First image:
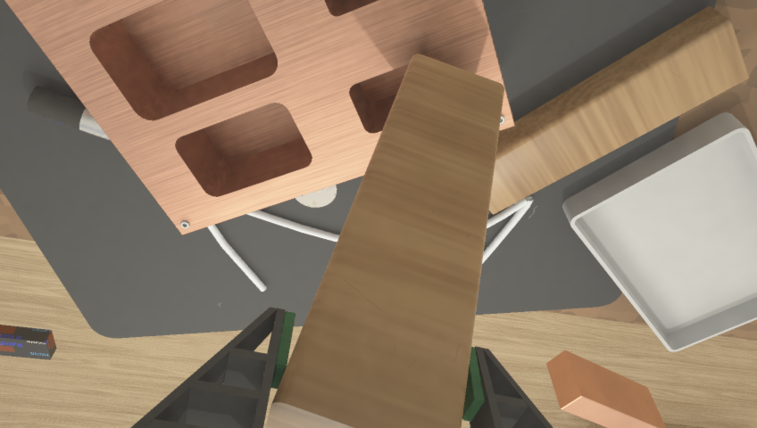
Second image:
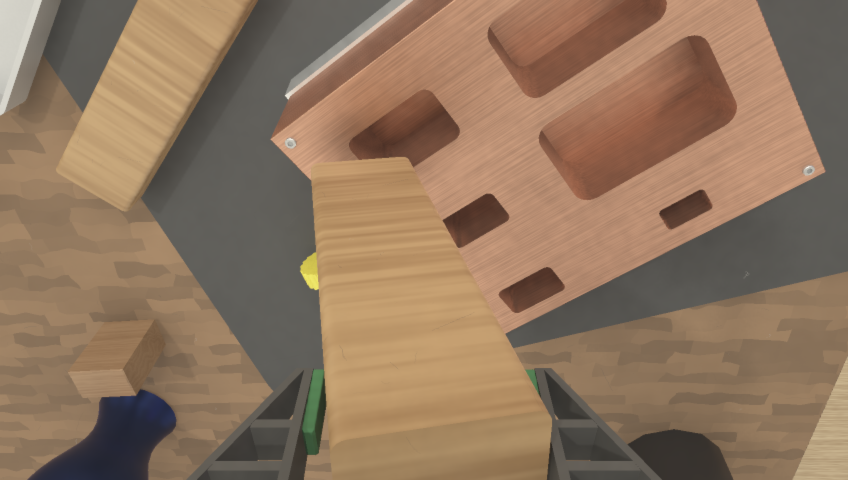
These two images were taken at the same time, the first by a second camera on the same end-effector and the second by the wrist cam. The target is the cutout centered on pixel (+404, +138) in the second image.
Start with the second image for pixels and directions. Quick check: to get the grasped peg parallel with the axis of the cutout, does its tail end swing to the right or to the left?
left
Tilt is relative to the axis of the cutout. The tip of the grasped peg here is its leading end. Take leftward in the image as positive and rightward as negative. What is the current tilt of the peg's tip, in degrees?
9°
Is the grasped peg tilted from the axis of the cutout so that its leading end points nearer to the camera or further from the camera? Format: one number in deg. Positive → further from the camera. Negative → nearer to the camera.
+12
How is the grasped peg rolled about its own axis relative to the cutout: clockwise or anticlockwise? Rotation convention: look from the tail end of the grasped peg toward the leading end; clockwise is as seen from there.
clockwise
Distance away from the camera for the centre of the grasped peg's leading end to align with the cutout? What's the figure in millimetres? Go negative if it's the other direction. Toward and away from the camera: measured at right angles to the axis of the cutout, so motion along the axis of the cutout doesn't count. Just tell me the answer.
-14.6
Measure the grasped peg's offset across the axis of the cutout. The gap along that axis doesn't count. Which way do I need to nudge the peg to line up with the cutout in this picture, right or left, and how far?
Right, 13.4 mm
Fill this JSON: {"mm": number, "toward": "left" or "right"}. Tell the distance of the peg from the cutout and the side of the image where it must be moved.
{"mm": 13.4, "toward": "right"}
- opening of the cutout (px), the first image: (400, 96)
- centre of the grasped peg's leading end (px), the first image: (450, 92)
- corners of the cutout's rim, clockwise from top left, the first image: (345, 87), (437, 53), (454, 106), (367, 136)
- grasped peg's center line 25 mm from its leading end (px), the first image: (440, 128)
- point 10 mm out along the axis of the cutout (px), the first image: (401, 107)
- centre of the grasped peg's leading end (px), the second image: (362, 187)
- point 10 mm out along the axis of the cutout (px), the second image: (403, 151)
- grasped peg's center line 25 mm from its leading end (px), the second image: (369, 212)
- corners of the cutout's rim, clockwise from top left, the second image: (344, 143), (426, 85), (464, 133), (383, 186)
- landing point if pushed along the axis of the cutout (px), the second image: (365, 168)
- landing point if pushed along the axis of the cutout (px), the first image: (446, 77)
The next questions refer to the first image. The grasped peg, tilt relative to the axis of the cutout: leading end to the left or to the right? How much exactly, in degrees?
15° right
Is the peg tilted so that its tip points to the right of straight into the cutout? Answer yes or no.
yes
